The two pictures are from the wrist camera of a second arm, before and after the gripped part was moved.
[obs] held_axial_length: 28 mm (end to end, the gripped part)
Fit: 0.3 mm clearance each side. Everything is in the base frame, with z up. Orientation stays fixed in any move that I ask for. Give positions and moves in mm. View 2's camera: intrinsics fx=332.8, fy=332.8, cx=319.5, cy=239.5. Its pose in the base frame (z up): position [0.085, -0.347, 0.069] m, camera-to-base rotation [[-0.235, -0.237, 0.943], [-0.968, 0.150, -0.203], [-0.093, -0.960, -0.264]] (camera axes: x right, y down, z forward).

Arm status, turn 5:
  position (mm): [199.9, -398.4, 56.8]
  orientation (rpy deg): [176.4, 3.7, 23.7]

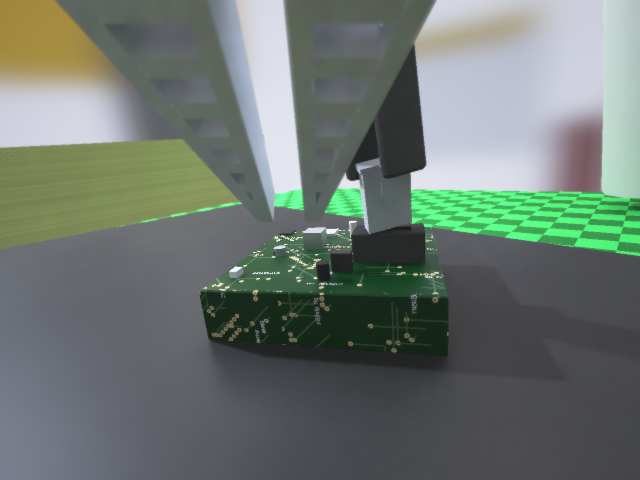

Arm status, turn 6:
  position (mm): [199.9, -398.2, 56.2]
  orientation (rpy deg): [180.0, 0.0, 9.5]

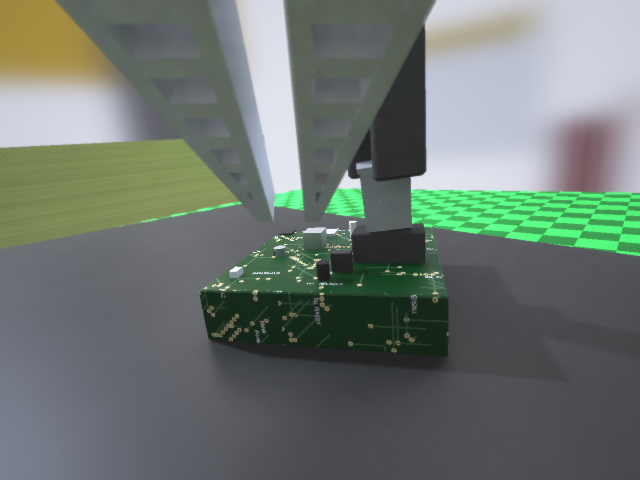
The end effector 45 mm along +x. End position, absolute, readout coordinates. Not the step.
[244.9, -398.2, 56.2]
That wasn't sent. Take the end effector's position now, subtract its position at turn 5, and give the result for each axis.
[0.0, 0.2, -0.6]
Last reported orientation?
[180.0, 0.0, 9.5]
